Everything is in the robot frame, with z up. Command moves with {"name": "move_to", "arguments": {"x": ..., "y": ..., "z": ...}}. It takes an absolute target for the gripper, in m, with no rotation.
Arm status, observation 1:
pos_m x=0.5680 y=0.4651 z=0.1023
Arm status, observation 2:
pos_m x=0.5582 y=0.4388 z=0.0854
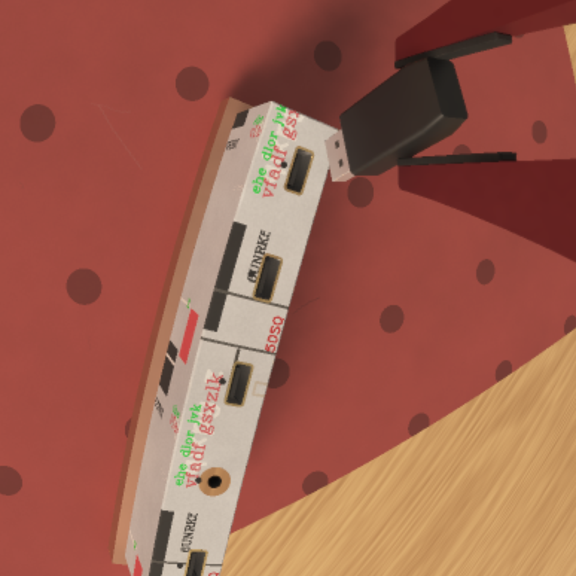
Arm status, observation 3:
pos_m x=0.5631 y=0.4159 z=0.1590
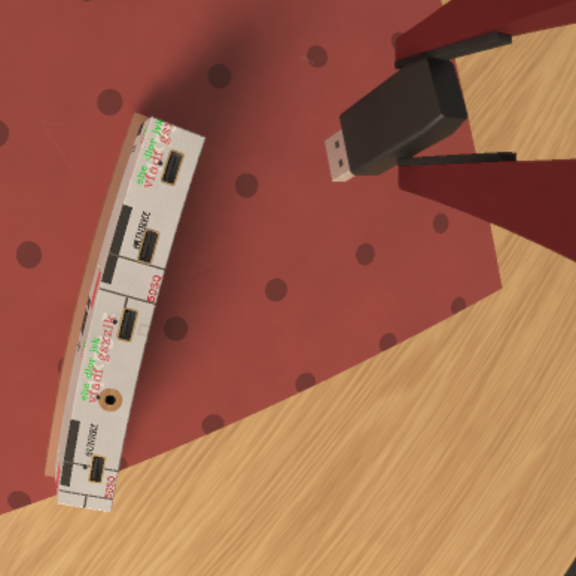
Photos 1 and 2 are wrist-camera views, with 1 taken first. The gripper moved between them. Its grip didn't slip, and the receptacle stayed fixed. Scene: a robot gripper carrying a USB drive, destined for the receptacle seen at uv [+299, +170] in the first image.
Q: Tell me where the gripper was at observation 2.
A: x=0.5582 y=0.4388 z=0.0854
